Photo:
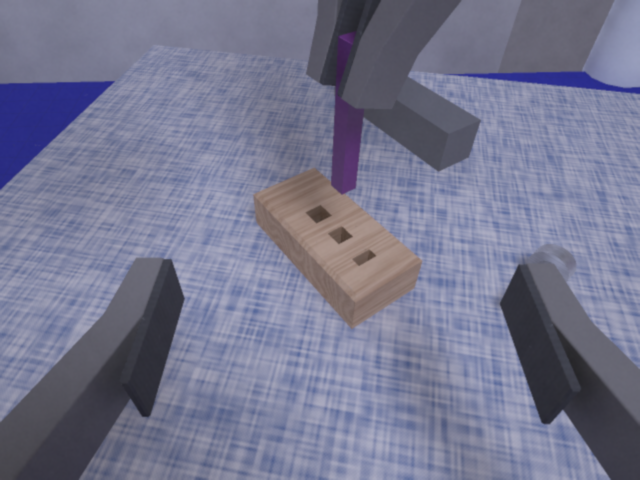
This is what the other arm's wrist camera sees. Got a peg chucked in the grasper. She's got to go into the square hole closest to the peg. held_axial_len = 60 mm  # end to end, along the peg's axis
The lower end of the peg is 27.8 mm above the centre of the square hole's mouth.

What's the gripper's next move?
It's lined up and straight, so slide it straight in.
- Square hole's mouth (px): (340, 234)
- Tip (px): (343, 187)
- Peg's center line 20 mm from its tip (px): (346, 146)
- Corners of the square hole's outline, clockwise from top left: (327, 233), (341, 225), (353, 236), (338, 244)
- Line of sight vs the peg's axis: 50°
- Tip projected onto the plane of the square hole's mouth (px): (339, 234)
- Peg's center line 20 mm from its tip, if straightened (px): (346, 145)
